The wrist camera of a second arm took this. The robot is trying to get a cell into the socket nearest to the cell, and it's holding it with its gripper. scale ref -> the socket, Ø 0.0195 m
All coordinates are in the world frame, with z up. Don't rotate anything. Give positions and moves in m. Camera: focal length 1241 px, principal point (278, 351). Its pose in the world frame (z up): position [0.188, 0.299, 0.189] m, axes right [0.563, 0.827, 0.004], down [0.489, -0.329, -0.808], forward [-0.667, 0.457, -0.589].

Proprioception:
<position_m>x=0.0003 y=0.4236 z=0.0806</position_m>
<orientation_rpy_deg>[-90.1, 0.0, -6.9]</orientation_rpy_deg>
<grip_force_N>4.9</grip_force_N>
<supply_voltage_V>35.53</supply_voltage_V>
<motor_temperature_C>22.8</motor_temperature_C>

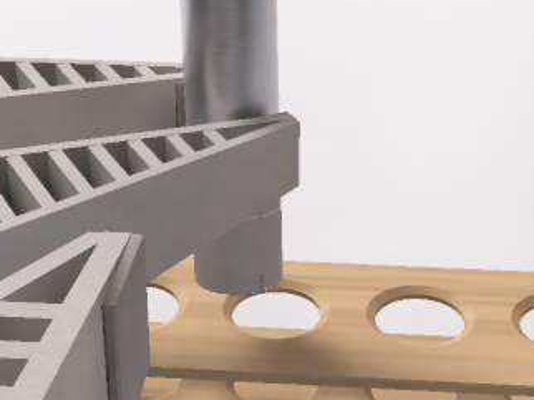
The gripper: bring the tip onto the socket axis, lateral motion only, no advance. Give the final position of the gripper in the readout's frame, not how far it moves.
x=-0.0013 y=0.4341 z=0.0806
